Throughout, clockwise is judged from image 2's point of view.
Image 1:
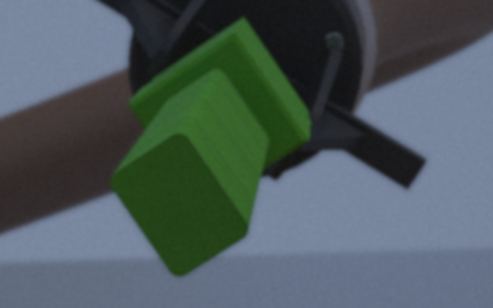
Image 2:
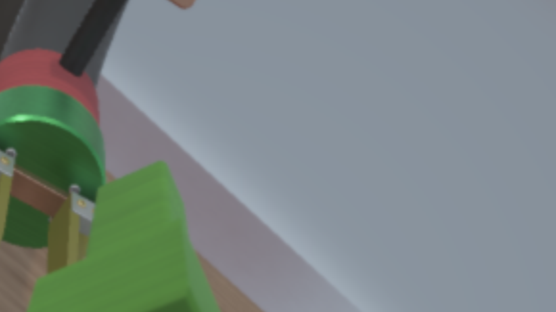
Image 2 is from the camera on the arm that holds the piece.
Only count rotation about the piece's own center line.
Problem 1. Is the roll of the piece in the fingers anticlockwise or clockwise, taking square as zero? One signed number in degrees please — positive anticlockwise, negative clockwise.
+24.3
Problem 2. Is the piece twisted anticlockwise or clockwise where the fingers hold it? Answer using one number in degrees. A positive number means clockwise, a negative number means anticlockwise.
-24.3
